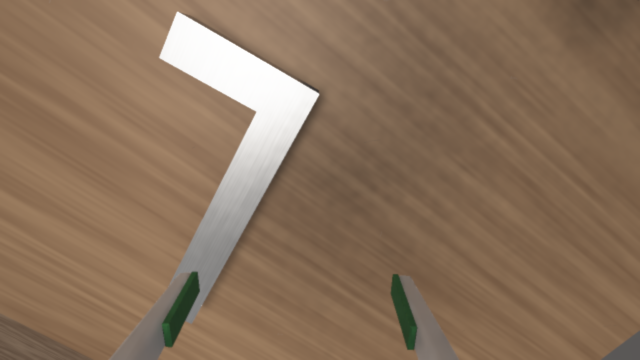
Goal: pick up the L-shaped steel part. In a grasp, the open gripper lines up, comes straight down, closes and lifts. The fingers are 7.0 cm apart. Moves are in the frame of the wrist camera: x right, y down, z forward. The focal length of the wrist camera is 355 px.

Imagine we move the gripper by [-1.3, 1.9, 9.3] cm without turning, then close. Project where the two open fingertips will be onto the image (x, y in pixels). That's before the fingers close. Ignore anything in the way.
[228, 269] and [340, 270]

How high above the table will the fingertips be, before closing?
0.2 cm

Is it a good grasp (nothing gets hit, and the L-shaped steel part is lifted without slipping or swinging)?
No
